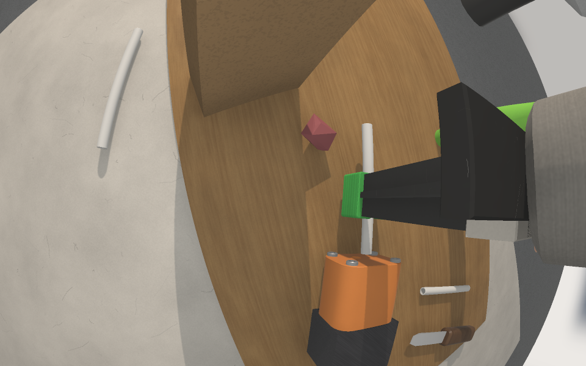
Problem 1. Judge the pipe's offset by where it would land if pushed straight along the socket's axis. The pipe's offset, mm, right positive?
5.7 mm
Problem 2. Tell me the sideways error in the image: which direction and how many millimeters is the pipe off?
Right, 5.7 mm
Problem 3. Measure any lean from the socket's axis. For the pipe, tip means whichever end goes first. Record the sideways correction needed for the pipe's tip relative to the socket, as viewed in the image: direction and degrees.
Left, 3°
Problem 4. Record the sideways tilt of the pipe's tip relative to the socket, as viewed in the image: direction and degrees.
Right, 3°
